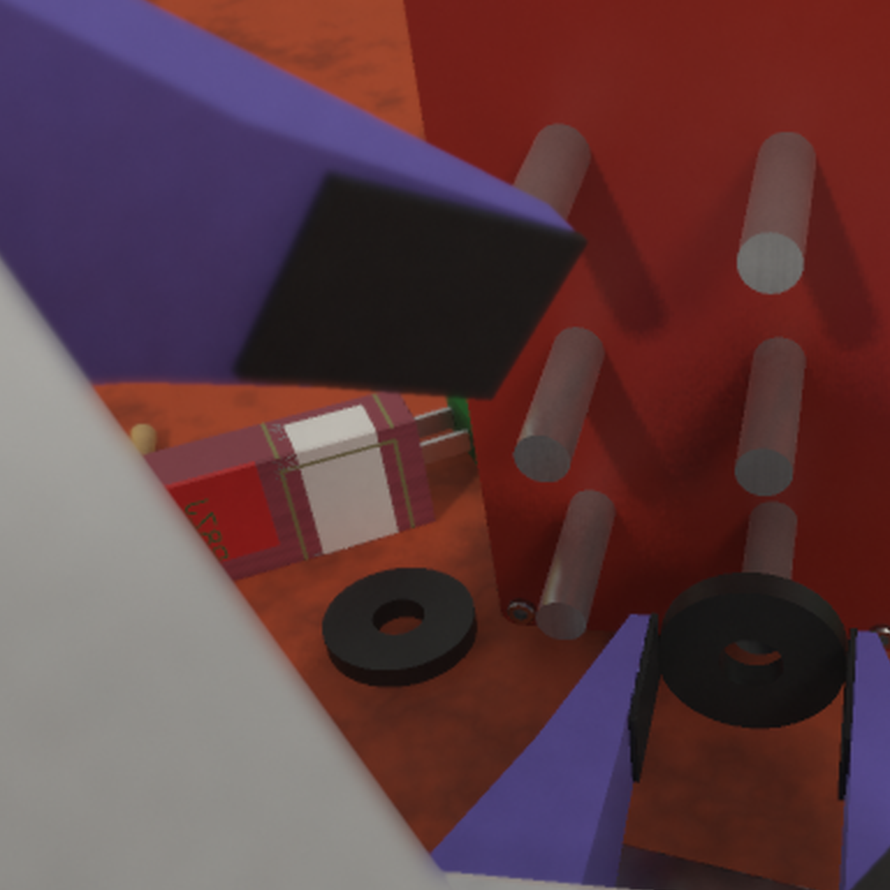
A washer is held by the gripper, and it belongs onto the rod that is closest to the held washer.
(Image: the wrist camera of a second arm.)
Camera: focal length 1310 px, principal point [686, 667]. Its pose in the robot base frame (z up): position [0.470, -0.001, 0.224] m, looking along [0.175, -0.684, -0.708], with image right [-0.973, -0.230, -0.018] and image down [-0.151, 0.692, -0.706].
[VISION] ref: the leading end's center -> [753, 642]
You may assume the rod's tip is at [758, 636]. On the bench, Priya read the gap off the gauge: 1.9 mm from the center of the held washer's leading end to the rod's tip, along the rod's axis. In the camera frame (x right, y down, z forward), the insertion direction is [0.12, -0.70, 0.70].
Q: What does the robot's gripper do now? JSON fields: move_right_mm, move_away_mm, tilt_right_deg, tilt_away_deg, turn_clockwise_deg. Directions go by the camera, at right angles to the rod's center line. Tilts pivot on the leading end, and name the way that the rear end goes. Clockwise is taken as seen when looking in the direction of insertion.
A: {"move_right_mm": 0.9, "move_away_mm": 0.0, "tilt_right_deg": 0, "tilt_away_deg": 0, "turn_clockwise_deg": 0}

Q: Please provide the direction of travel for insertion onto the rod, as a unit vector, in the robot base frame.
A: [0.11, -0.99, 0.00]

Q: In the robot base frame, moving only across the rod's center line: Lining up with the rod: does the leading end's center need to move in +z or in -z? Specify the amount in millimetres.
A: 0 mm

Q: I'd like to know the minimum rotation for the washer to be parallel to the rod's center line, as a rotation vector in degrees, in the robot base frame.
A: [0, 0, 0]
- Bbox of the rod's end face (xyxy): [733, 617, 784, 654]
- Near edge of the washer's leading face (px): [762, 572]
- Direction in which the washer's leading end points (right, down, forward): [0.13, -0.70, 0.70]
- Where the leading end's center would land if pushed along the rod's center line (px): [754, 635]
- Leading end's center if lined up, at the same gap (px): [758, 642]
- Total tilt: 0°
